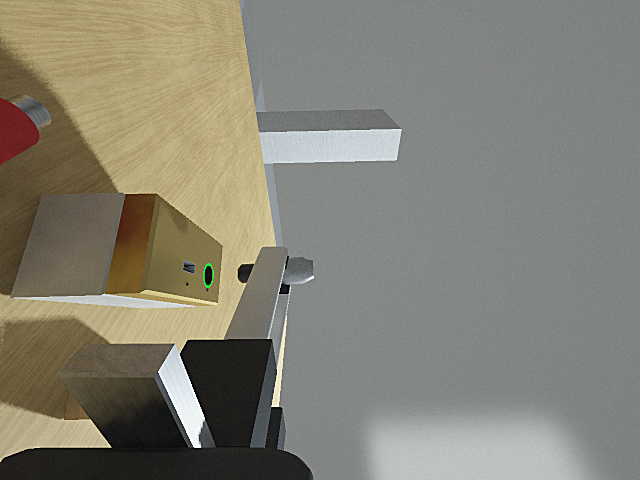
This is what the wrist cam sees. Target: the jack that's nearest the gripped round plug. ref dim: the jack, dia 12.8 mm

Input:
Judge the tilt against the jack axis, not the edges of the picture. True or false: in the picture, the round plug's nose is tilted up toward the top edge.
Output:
False

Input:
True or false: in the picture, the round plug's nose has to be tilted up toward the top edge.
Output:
True

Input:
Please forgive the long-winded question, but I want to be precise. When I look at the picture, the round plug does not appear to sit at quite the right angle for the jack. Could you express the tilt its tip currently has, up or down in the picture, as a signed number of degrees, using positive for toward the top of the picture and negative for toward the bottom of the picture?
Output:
-2.2°
